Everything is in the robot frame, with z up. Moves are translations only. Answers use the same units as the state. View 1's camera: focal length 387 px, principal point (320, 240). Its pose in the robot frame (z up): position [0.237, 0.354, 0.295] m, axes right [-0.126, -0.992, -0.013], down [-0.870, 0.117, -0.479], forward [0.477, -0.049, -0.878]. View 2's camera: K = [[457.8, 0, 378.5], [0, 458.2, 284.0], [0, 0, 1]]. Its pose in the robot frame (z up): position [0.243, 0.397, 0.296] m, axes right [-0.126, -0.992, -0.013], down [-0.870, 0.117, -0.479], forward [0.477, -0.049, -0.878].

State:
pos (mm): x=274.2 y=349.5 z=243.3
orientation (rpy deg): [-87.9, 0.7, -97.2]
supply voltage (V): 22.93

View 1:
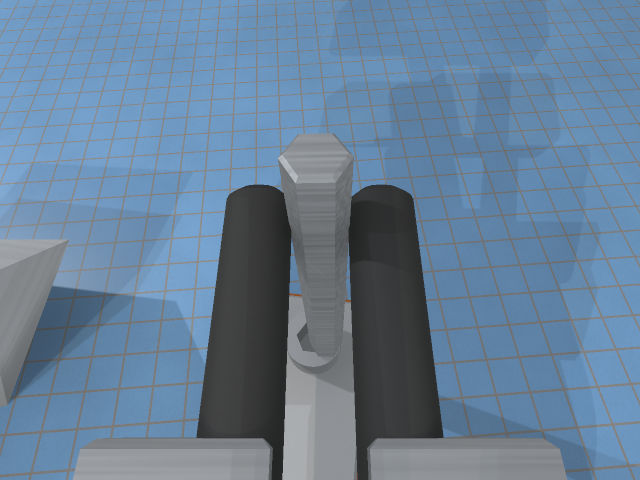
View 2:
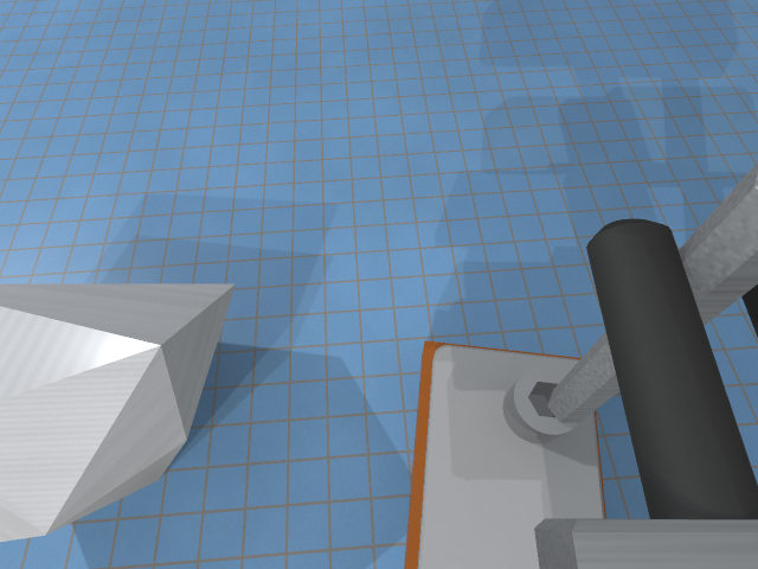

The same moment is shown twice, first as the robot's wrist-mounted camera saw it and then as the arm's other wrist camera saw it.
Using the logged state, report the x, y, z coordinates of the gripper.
x=274.2 y=349.5 z=243.3
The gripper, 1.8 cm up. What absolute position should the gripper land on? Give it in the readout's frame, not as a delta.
x=274.2 y=349.5 z=261.3
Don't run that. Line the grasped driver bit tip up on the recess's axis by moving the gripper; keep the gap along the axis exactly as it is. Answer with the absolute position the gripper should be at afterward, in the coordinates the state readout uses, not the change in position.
x=276.4 y=353.0 z=243.3
